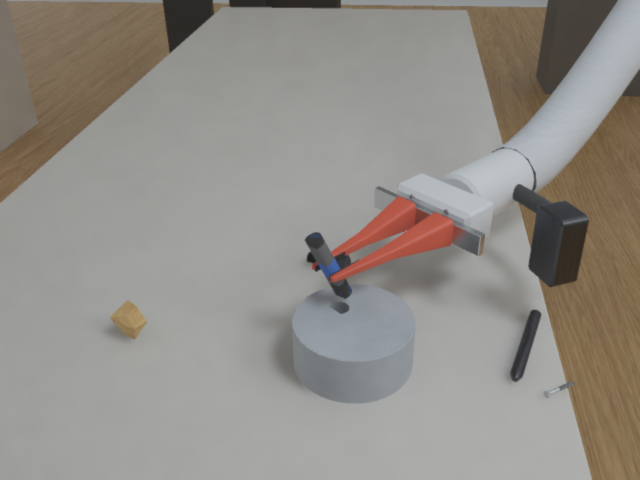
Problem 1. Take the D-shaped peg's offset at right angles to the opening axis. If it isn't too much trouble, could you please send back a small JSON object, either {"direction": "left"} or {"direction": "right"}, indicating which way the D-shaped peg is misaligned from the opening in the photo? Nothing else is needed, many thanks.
{"direction": "right"}
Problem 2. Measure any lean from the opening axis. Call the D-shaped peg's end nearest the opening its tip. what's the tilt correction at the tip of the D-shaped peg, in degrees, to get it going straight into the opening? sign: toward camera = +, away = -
+6°
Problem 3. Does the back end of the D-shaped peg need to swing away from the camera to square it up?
Yes
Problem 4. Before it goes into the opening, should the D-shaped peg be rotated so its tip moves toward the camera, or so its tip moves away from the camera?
It should be rotated so its tip moves toward the camera.
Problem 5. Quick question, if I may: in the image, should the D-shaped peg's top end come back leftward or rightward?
It should come back 23° rightward.
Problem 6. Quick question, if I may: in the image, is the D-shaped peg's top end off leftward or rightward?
It is off 23° leftward.
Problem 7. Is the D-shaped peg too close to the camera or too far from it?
Too far
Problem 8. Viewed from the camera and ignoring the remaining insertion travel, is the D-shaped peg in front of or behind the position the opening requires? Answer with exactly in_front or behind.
behind
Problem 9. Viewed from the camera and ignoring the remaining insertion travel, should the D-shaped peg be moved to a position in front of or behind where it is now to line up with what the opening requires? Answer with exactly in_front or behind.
in_front
